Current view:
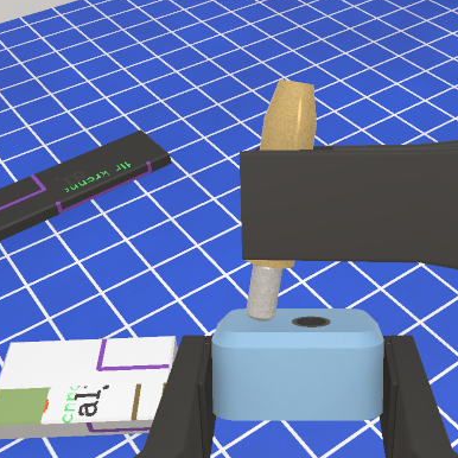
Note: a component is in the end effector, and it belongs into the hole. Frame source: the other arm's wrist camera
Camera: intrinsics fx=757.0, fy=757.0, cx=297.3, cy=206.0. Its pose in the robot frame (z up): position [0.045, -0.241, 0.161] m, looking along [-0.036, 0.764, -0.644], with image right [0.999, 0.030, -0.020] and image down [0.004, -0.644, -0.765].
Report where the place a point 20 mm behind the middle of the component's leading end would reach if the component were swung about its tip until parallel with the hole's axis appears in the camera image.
[259, 211]
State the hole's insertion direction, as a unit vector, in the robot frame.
[0.00, -0.55, -0.84]
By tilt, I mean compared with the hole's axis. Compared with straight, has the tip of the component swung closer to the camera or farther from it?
farther
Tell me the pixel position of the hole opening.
[311, 321]
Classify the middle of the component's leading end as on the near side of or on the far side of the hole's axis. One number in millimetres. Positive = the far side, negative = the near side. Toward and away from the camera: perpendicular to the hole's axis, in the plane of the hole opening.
-4.0
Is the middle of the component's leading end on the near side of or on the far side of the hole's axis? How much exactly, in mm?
4.0 mm to the near side
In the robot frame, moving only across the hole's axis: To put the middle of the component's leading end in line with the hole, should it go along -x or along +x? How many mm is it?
9.5 mm +x
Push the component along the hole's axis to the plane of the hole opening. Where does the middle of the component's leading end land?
[259, 327]
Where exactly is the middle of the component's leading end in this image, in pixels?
[259, 317]
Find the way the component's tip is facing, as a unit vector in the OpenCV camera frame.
[-0.16, 0.97, 0.16]
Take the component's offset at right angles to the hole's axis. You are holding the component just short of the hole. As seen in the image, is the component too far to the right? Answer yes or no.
No
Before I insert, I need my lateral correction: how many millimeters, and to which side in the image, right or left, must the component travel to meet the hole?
9.7 mm, right
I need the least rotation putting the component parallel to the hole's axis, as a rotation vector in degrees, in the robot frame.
[-2, -8, 5]
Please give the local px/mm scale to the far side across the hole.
1.4
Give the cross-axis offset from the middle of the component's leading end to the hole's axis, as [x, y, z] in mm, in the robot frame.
[9.5, 3.8, -2.5]
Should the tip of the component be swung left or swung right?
It should be swung right.
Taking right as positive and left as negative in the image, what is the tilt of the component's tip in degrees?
-9°
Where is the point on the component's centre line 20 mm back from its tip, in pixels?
[276, 213]
